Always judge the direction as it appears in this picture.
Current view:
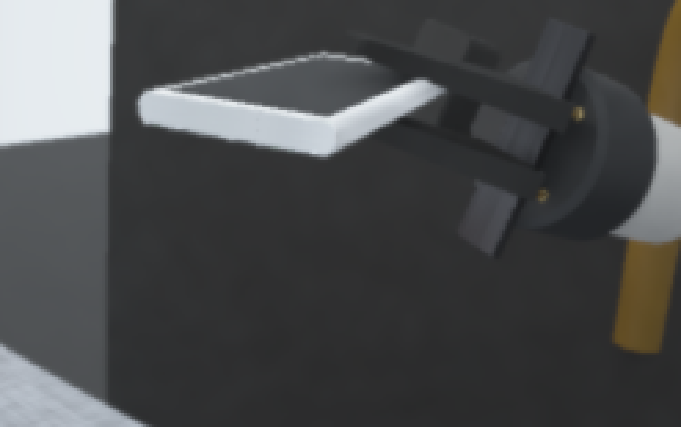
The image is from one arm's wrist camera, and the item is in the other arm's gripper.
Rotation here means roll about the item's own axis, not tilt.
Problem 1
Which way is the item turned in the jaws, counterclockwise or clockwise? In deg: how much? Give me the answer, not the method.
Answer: 15 degrees counterclockwise

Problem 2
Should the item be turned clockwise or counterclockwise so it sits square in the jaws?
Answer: clockwise
